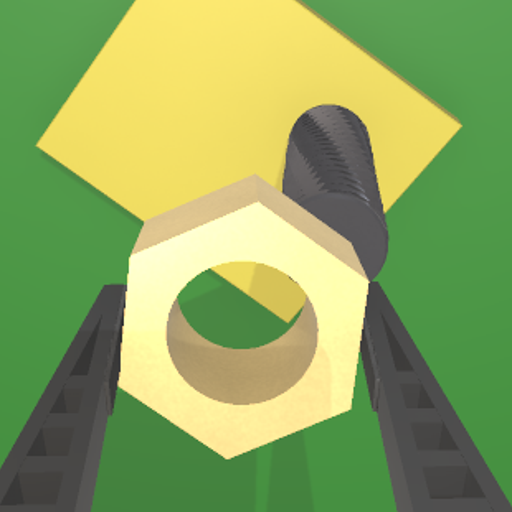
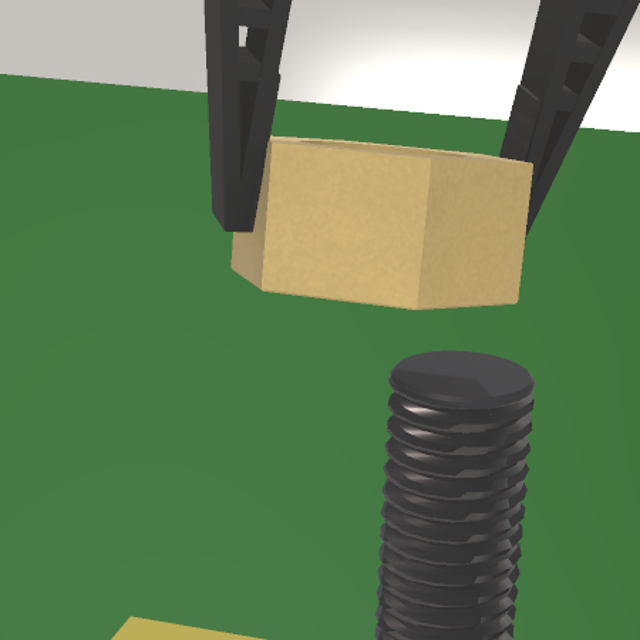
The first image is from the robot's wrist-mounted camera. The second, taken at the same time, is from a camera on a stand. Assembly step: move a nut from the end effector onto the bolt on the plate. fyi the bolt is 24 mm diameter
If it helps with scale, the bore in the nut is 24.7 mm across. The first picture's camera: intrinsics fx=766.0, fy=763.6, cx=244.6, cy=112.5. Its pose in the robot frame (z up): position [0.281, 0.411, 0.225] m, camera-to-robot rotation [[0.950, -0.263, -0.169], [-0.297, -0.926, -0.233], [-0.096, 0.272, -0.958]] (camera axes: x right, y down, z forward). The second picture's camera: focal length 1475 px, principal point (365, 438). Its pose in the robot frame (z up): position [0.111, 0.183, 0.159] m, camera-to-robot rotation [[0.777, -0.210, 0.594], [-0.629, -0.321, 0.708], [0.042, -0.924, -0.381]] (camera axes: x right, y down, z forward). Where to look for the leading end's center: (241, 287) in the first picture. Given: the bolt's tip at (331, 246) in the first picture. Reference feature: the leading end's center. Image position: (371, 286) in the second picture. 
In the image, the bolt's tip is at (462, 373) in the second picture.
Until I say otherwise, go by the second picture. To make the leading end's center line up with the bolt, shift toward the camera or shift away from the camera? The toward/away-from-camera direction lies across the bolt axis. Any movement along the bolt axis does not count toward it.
away
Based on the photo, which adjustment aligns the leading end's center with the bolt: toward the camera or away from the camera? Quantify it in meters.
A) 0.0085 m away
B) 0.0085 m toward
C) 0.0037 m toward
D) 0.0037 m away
A
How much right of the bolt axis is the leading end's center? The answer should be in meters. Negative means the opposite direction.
-0.0149
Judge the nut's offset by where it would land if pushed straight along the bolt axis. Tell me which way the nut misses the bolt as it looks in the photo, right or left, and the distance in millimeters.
Left, 14.9 millimeters
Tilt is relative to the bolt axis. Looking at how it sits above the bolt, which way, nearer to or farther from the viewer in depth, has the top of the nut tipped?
Away from the viewer
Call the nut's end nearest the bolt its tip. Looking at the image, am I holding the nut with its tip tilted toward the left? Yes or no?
Yes
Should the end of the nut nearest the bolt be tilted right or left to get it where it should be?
right
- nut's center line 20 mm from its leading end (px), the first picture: (242, 332)
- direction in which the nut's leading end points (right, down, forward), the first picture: [-0.01, -0.14, 0.99]
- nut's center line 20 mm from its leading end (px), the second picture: (383, 151)
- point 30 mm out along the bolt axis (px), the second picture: (475, 186)
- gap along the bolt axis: 0.0159 m
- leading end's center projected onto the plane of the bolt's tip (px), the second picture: (366, 386)
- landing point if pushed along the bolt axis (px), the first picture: (249, 250)
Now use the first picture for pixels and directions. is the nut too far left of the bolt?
yes
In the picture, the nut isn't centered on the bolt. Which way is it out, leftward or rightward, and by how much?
Leftward, 16.9 mm
